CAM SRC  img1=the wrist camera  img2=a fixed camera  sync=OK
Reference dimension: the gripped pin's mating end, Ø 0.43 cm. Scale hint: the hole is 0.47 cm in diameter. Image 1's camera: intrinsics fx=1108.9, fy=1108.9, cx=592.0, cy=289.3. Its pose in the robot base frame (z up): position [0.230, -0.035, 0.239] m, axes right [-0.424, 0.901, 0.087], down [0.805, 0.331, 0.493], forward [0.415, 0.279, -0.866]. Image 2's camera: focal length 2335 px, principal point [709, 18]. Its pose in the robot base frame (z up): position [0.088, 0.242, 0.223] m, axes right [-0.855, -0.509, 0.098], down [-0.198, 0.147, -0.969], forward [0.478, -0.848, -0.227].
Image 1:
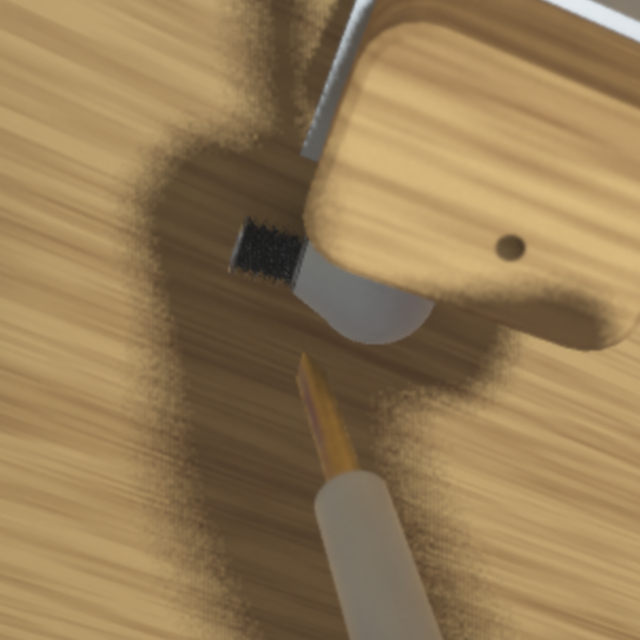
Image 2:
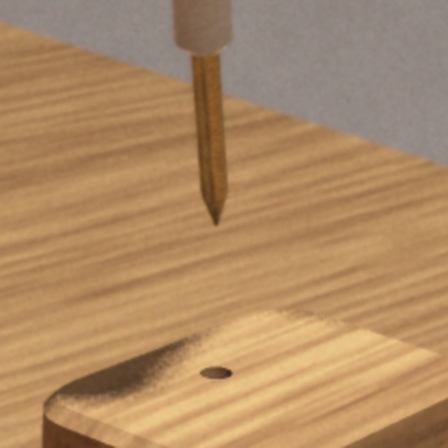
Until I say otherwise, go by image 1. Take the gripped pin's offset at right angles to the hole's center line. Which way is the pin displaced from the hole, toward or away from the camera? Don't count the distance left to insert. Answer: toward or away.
away
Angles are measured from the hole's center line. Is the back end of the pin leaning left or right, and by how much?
Right, 17°
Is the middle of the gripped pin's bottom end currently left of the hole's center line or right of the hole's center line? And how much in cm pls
2.83 cm left
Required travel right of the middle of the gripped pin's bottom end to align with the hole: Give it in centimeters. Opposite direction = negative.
+2.83
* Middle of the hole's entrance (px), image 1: [510, 248]
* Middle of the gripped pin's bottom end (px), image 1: [304, 353]
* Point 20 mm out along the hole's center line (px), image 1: [513, 315]
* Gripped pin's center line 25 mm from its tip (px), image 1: [337, 455]
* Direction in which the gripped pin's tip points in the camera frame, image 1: [-0.37, -0.47, 0.80]
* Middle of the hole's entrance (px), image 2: [216, 373]
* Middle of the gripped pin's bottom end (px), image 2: [216, 225]
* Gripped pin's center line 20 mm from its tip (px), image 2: [209, 117]
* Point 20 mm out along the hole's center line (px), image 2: [223, 242]
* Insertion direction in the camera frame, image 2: [-0.10, 0.97, 0.23]
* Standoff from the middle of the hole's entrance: 1.15 cm
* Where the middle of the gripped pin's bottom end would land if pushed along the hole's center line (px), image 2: [212, 294]
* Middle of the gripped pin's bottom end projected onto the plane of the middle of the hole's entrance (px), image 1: [315, 313]
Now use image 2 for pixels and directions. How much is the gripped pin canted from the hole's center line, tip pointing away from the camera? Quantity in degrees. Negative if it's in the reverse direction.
+16
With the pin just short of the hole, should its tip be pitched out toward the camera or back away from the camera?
Out toward the camera
